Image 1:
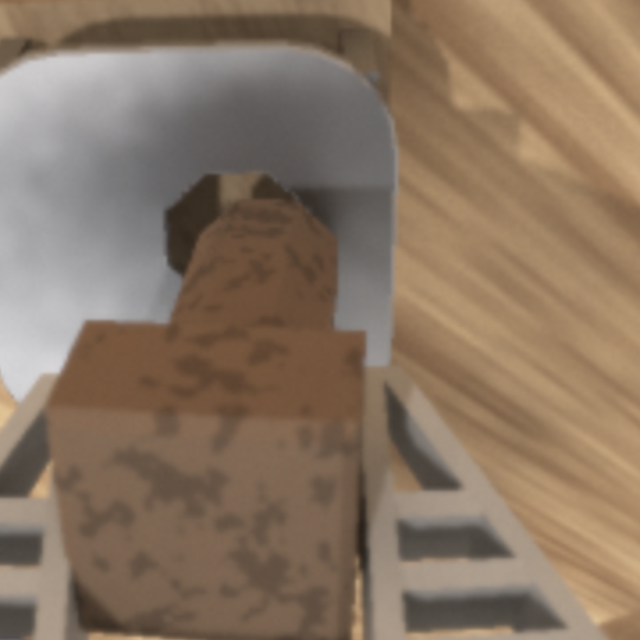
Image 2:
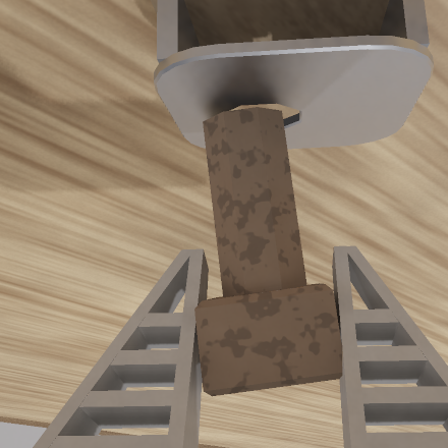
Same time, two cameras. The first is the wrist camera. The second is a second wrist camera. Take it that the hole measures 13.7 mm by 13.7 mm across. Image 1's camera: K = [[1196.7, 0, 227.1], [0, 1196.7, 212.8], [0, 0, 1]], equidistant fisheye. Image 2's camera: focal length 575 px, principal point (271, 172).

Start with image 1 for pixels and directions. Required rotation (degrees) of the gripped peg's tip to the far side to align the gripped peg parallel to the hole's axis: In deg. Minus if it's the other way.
-3
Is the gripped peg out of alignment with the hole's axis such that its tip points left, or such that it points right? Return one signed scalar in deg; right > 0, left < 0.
+5
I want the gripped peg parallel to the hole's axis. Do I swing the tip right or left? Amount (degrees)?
Left, 5°
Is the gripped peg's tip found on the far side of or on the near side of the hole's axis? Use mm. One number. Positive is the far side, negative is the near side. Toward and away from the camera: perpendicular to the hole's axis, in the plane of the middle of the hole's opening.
+2.1
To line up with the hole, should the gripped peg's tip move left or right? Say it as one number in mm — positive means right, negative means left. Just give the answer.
-3.1
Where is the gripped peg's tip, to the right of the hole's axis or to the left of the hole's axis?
Right
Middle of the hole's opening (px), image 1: (238, 237)
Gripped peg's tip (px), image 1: (269, 262)
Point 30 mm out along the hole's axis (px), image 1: (223, 429)
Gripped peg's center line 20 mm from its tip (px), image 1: (244, 370)
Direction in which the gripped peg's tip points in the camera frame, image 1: [0.13, -0.41, 0.90]
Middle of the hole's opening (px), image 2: (261, 119)
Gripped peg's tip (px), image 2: (243, 120)
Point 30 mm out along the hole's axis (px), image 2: (268, 291)
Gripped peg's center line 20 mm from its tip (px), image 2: (258, 235)
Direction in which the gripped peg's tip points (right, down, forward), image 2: [-0.13, -0.97, 0.19]
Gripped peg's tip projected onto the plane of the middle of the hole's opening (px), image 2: (243, 115)
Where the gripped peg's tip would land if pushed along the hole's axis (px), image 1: (269, 257)
